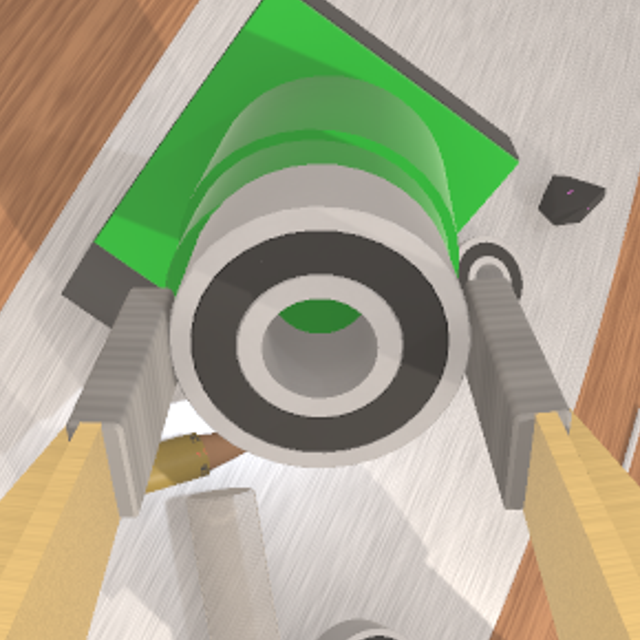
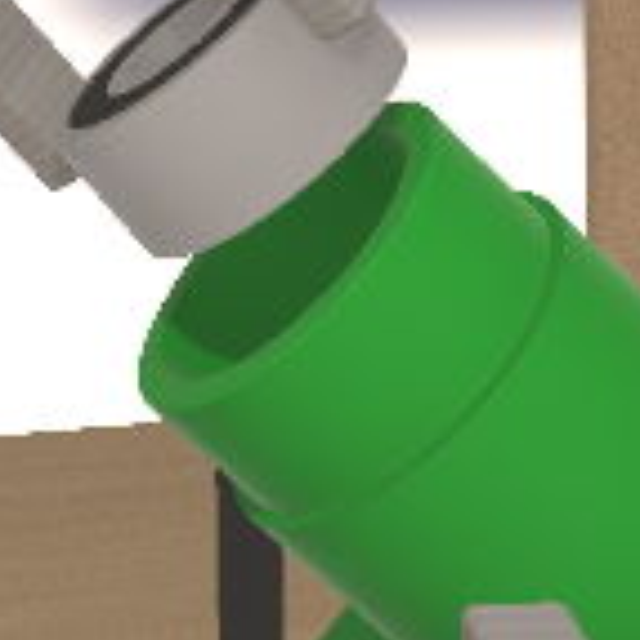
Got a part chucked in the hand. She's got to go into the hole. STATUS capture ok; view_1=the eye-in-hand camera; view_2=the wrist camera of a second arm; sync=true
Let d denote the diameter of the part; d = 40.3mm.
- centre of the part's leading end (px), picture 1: (320, 290)
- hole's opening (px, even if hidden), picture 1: (308, 318)
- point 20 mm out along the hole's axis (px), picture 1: (296, 390)
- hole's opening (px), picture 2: (278, 249)
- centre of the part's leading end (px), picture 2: (272, 147)
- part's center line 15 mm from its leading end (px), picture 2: (195, 57)
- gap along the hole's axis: 7.7 mm
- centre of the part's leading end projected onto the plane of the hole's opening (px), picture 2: (316, 188)
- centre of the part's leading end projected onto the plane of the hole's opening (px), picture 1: (323, 266)
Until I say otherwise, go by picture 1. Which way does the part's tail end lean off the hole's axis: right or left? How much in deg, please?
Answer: right, 3 deg
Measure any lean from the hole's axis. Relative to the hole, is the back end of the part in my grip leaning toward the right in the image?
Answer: Yes
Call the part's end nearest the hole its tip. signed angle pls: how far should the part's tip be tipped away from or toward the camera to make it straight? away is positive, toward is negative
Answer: -5°
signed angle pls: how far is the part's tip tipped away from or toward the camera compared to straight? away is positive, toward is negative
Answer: +5°
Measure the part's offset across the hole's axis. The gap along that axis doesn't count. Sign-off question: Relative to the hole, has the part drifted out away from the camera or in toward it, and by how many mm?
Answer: In toward the camera, 10.3 mm
